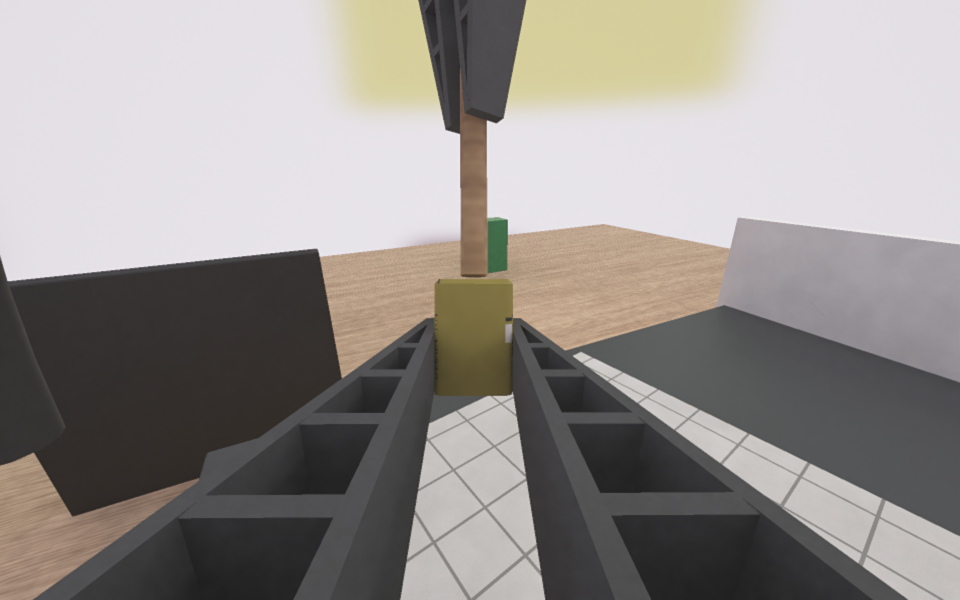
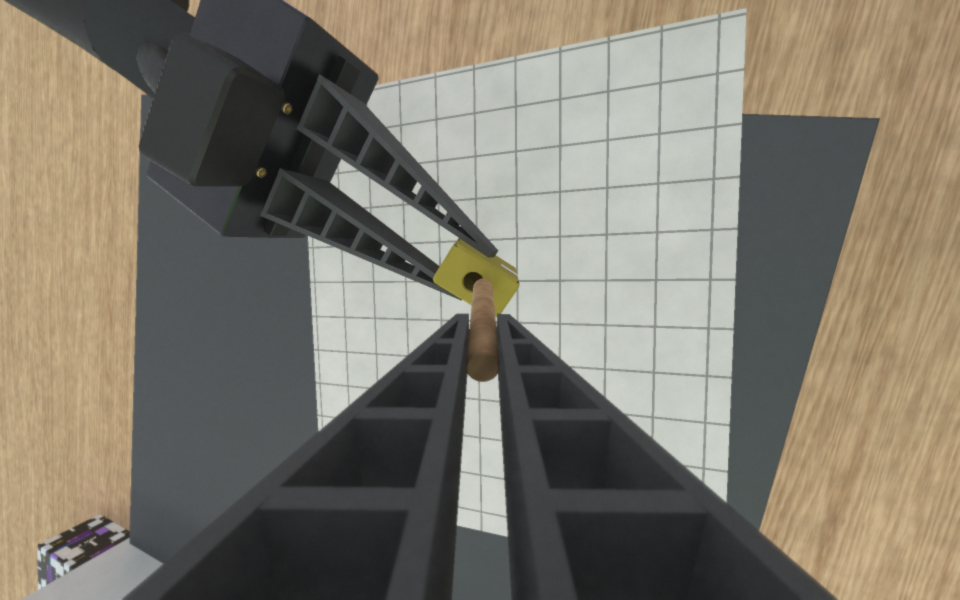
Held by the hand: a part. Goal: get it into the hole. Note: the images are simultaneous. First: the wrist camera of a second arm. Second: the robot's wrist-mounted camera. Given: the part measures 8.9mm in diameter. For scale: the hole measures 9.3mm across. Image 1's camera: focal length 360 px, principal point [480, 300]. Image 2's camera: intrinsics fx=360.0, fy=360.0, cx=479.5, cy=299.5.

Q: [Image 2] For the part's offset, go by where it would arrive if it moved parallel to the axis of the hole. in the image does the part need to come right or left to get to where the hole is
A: left
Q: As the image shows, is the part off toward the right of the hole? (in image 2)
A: Yes
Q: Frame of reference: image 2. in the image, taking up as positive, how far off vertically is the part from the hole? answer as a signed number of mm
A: -2.4 mm
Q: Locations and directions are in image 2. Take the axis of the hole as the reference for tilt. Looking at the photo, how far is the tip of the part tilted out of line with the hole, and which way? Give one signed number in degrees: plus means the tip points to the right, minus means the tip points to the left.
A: -2°
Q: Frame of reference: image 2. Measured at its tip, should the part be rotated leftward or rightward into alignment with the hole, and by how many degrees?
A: Rightward, 2°
